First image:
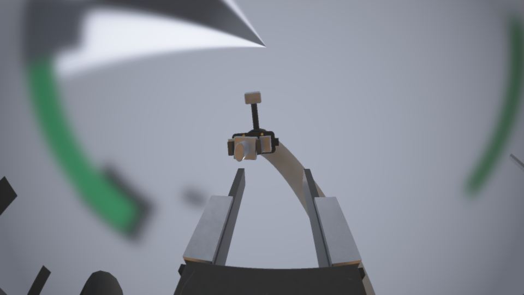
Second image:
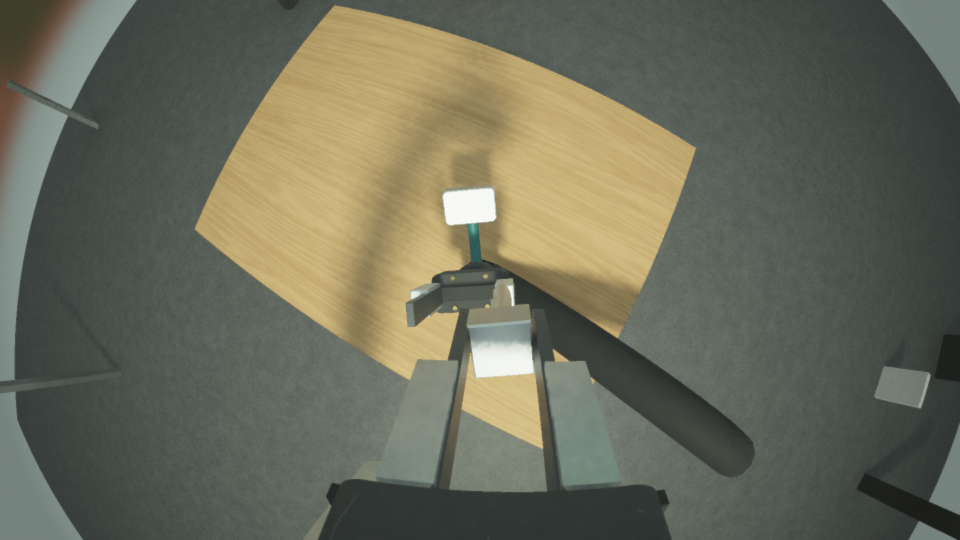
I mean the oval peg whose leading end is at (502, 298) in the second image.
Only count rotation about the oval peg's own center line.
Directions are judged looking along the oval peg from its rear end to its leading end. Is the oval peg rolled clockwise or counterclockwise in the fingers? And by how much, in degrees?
counterclockwise, 6 degrees
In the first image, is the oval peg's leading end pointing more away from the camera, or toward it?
toward
